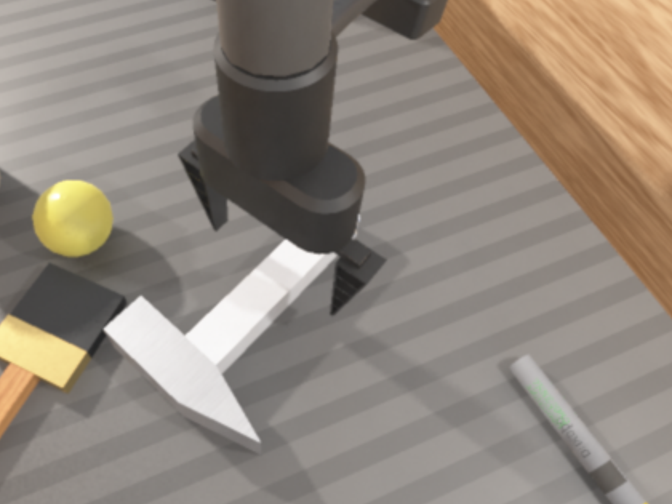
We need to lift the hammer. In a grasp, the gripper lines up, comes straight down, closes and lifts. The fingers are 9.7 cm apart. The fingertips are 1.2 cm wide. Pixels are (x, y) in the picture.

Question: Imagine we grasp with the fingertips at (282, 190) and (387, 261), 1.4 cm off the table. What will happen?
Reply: It swings in the fingers, since they grip too far from its center of mass.
